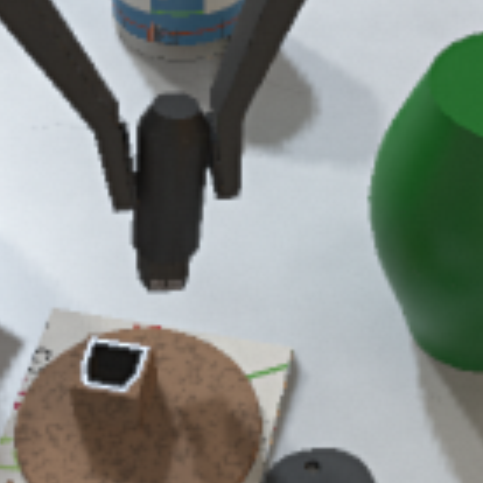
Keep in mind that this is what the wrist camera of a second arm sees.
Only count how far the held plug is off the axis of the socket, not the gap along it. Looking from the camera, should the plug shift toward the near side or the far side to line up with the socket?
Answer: Near side

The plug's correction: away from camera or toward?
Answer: Toward the camera.

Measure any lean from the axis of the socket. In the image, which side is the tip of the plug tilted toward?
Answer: Left

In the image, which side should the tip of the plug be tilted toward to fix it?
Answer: Right

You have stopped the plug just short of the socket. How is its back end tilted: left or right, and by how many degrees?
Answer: Right, 7°

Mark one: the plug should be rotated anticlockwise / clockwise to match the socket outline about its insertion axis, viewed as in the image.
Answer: clockwise

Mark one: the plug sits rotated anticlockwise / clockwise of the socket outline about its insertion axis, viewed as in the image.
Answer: anticlockwise

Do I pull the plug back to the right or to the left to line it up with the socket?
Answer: left

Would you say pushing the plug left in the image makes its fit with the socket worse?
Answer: No

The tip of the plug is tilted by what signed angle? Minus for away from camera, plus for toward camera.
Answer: +7°

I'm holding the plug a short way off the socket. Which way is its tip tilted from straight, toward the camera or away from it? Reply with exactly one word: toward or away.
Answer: toward

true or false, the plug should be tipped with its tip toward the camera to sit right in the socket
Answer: false
